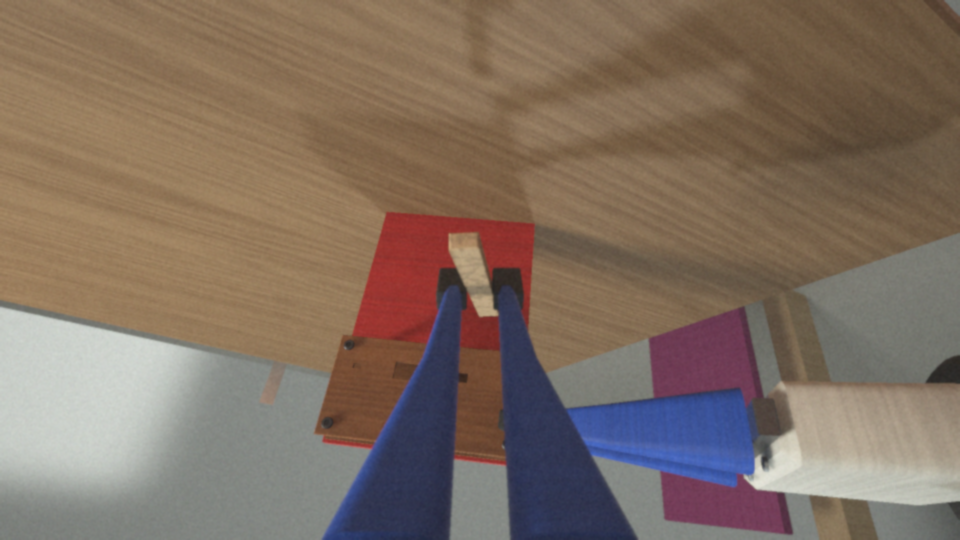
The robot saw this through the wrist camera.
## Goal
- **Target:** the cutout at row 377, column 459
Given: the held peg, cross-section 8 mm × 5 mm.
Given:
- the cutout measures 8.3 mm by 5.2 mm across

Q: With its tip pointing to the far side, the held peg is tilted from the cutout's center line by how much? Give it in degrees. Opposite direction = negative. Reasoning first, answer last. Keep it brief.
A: Tip at (488, 310)
50 mm back along its center line: (474, 269)
If it were straight, that would be at (488, 247)
The difference has a component of 19.3 px to the near side
At about 2.71 px/mm, that's 19.3 / 2.71 = 7.1 mm
Its rear end leans asin(7.1 / 50) = 8° that way, so its tip points to the far side
Answer: +8
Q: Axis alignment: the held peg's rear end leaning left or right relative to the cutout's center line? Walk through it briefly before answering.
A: Tip at (488, 310)
50 mm back along its center line: (474, 269)
If it were straight, that would be at (488, 247)
The difference has a component of 17.0 px left
At about 3.15 px/mm, that's 17.0 / 3.15 = 5.4 mm
Its rear end leans asin(5.4 / 50) = 6° that way, so its tip points right
Answer: left
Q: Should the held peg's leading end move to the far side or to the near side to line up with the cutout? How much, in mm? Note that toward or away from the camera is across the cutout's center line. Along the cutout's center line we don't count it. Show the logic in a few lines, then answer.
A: Tip at (488, 310), cutout at (459, 377)
Gap along the axis ≈ 44.6 mm
Pushed straight in, it lands at (489, 345)
Its miss has a component of 27.7 px to the far side
Scale that way ≈ 1.92 px/mm
Offset = 27.7 / 1.92 = 14.4 mm
Answer: near side, 14.4 mm
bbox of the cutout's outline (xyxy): [450, 370, 468, 383]
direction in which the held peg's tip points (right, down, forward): [0.11, 0.35, 0.93]
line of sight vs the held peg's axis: 16°
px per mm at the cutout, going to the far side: 2.0
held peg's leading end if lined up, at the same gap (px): (452, 347)
